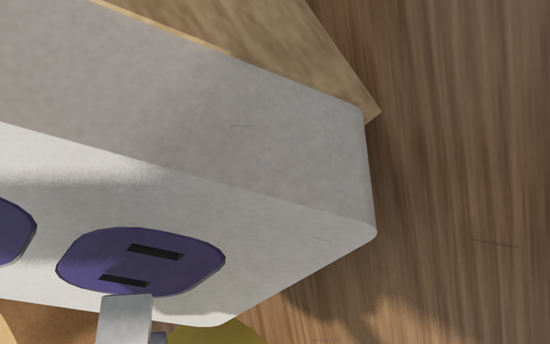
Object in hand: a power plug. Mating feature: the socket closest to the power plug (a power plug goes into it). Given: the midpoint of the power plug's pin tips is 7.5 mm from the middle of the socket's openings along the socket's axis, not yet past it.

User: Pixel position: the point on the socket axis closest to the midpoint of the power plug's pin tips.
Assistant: (133, 318)

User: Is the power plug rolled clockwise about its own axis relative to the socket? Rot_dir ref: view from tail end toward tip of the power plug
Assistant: no

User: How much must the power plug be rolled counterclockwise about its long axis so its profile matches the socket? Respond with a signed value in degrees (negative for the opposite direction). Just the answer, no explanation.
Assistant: -32

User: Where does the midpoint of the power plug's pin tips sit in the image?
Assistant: (137, 315)

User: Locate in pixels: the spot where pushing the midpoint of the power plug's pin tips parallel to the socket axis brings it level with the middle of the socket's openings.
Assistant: (142, 264)

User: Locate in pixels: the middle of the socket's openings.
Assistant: (139, 267)

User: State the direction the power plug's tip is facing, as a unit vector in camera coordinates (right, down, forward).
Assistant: [-0.06, -0.79, 0.61]

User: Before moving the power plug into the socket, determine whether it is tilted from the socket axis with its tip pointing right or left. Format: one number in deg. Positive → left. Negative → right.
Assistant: 1

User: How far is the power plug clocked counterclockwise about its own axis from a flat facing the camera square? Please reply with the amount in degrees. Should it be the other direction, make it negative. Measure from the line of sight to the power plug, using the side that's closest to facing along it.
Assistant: 13

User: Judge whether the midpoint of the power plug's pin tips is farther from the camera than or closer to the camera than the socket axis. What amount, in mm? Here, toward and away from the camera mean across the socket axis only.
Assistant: closer, 1.2 mm

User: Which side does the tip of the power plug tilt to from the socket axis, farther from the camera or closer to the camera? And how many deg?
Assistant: farther, 7°

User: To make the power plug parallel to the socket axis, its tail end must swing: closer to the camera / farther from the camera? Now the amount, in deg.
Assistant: farther, 7°

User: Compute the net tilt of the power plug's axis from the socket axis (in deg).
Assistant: 7°

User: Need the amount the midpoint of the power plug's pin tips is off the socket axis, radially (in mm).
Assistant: 1.3 mm
